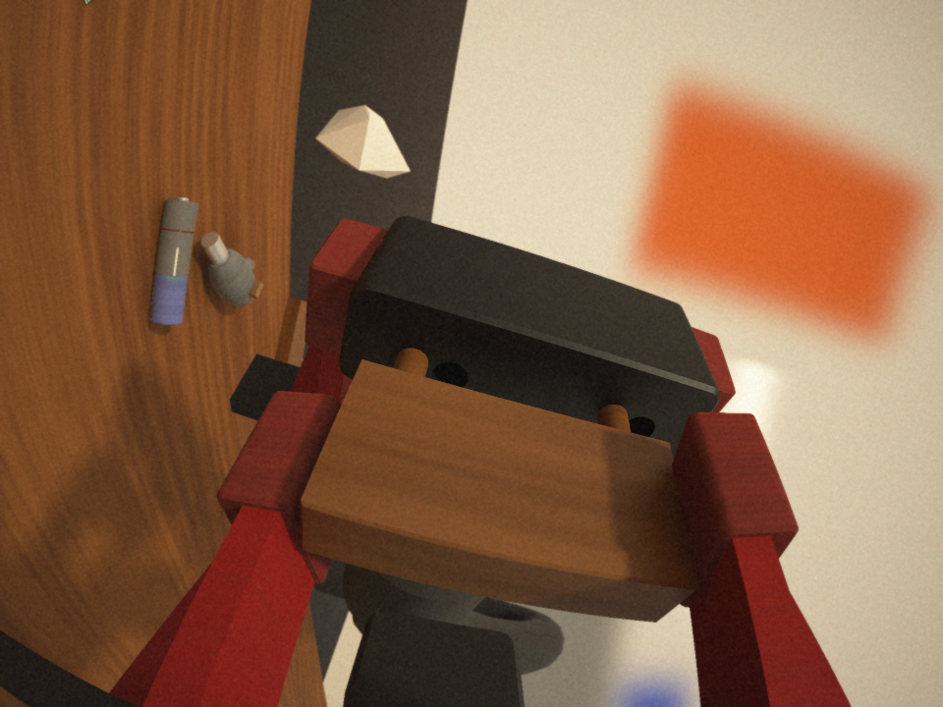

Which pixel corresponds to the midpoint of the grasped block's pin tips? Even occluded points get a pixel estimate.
(515, 387)
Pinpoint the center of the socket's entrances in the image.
(548, 404)
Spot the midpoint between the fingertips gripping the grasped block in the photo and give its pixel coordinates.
(511, 451)
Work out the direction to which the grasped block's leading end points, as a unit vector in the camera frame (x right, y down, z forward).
[0.11, -0.58, 0.81]
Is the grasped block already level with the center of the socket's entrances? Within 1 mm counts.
Yes
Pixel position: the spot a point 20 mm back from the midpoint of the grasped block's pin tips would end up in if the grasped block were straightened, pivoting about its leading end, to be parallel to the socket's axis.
(511, 484)
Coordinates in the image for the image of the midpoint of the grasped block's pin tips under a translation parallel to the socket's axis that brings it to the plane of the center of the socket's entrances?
(515, 386)
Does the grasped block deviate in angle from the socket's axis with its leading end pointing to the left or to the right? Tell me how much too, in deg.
1 deg right
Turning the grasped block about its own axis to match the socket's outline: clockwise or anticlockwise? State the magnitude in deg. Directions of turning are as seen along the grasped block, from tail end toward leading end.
1 deg clockwise
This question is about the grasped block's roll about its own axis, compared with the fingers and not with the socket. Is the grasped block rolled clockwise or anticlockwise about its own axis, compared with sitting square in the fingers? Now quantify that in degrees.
16 deg clockwise
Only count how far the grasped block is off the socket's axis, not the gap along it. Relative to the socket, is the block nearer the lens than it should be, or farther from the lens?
Nearer
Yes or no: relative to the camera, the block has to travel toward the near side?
No
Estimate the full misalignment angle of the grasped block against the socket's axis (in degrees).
1
